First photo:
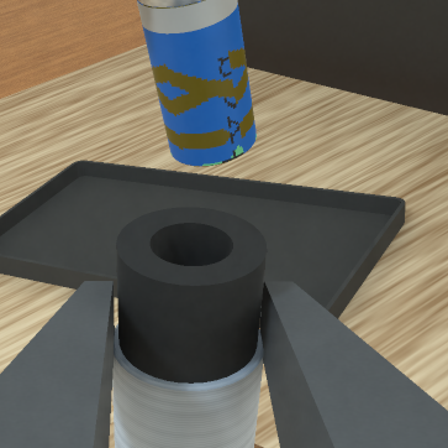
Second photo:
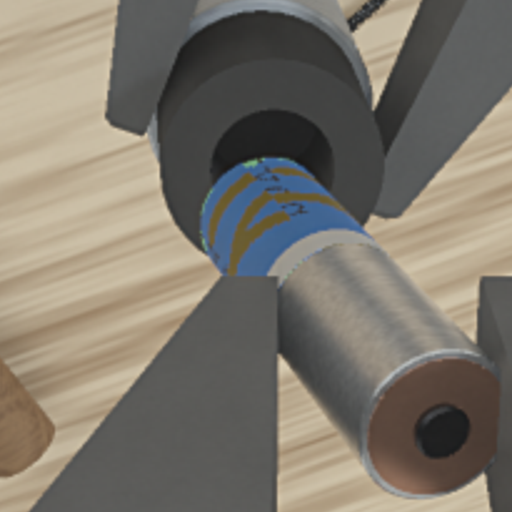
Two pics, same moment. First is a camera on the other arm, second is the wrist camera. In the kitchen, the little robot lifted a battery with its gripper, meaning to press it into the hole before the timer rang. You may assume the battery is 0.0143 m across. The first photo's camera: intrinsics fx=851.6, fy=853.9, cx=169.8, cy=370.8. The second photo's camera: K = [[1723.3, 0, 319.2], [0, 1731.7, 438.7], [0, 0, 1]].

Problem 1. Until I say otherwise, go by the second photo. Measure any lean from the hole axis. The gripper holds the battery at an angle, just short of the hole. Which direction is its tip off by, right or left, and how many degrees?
Left, 13 degrees
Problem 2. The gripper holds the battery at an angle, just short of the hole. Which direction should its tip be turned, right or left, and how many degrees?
Right, 13 degrees
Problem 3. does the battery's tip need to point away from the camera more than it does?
yes
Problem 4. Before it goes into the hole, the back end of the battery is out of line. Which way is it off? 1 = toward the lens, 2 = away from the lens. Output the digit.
2
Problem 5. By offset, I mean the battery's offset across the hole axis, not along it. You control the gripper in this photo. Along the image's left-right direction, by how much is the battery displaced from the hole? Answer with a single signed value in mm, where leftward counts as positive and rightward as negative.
+2 mm
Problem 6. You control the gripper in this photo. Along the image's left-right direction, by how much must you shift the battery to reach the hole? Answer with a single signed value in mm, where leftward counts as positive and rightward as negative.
-2 mm
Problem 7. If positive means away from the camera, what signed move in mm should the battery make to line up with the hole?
+2 mm
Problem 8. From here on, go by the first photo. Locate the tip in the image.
(213, 143)
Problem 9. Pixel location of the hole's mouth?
(191, 243)
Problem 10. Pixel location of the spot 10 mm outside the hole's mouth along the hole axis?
(193, 192)
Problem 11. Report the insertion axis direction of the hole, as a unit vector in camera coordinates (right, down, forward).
[-0.02, 0.77, 0.63]
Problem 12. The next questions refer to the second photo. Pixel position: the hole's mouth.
(272, 170)
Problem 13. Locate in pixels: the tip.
(262, 219)
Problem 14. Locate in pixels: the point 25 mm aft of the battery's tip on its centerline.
(339, 310)
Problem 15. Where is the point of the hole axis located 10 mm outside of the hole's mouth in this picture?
(279, 200)
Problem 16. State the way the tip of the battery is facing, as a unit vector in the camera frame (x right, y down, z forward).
[-0.33, -0.46, 0.83]
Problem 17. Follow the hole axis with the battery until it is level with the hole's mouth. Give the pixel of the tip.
(250, 159)
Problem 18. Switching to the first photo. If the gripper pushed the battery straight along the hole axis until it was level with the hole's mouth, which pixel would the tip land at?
(208, 244)
